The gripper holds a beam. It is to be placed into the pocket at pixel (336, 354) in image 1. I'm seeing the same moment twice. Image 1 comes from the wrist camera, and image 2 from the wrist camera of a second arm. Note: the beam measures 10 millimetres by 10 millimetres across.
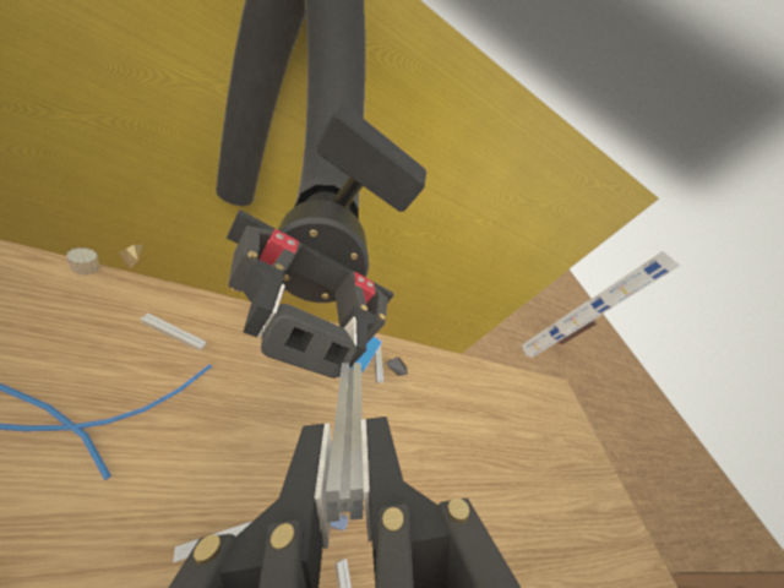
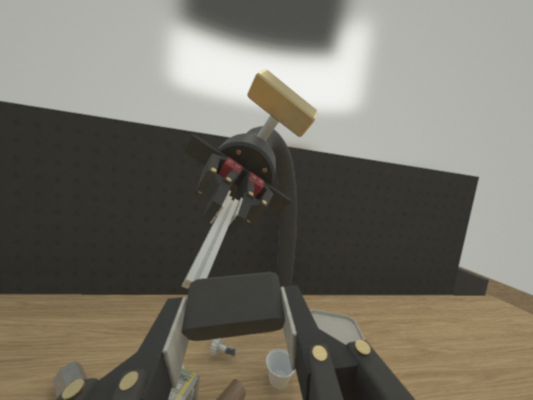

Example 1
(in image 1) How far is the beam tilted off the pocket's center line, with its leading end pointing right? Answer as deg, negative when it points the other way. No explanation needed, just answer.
13
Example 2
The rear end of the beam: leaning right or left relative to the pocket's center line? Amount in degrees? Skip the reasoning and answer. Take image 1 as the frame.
13° left
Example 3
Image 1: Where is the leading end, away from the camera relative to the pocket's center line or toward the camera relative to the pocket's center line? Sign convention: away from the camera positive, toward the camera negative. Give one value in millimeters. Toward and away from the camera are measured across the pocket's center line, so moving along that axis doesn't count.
12
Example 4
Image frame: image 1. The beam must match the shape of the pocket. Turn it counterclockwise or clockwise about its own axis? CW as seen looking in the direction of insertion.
clockwise
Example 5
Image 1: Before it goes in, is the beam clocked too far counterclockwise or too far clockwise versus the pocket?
counterclockwise
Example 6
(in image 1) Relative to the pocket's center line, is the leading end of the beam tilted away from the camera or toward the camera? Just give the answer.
away
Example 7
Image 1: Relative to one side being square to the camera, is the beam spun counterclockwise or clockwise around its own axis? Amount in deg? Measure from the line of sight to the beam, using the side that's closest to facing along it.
2° counterclockwise
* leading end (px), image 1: [351, 371]
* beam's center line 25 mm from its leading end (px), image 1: [350, 398]
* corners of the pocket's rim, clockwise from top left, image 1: [332, 342], [350, 349], [340, 366], [323, 359]
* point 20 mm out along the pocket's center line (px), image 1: [345, 372]
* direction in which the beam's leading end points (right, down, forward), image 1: [-0.12, -0.20, 0.97]
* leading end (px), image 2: [192, 286]
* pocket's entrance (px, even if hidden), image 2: [210, 284]
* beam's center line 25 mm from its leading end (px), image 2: [209, 249]
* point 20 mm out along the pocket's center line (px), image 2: [214, 251]
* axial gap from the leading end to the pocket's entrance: 3 mm
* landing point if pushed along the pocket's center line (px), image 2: [191, 291]
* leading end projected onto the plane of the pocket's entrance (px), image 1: [350, 369]
